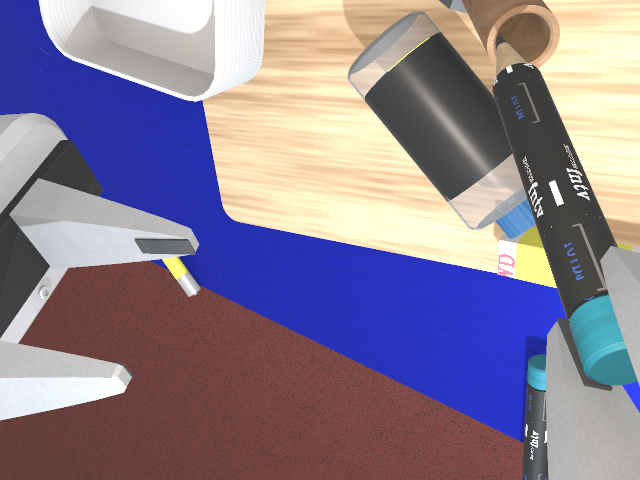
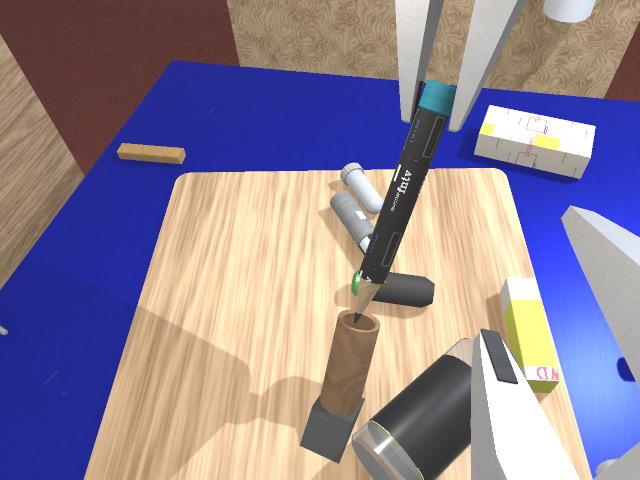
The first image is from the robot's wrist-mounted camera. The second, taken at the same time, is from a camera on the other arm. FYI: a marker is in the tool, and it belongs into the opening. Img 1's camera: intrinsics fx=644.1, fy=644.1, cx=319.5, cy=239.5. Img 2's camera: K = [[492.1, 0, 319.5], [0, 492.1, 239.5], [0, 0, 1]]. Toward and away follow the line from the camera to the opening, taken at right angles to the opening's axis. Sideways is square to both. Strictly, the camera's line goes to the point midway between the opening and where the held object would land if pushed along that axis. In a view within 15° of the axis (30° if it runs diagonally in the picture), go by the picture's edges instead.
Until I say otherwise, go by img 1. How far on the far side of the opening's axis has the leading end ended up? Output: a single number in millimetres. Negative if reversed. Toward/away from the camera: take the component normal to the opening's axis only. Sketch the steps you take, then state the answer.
Img 1: leading end at x=499, y=37, opening at x=523, y=40
Img 2: leading end at x=354, y=322, opening at x=359, y=320
Let g be the gap along the axis, d the offset away from img 1's camera, and s the offset to the right in img 1
s ≈ -5.9 mm
In img 1 it looks -5.2 mm out along the axis: 0.46 g + 0.89 d + 0.02 s = -5.2
In img 2 it looks -1.8 mm out along the axis: 0.88 g + 0.3 d + 0.38 s = -1.8
Solving: g = 3.0 mm, d = -7.2 mm
=> -7.2

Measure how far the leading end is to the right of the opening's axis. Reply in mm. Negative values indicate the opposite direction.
-5.9

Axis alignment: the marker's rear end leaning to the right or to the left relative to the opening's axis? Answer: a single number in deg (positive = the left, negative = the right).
+4

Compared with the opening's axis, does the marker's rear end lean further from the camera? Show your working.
If it were straight, the marker would be seen about 26° from end-on
It's seen about 31° from end-on
Its rear end leans 31 - 26 = 5° further from the camera, so its leading end points nearer to the camera
=> Yes

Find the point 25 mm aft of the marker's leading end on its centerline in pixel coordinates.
x=514, y=78

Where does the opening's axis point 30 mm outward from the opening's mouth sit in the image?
x=547, y=79

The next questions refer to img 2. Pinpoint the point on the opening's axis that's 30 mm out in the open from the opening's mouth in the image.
x=370, y=272

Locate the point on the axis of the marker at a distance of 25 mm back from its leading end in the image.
x=369, y=283

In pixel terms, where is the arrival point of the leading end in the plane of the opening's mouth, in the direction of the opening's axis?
x=353, y=327

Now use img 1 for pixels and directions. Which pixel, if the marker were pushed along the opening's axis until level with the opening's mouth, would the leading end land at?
x=497, y=34
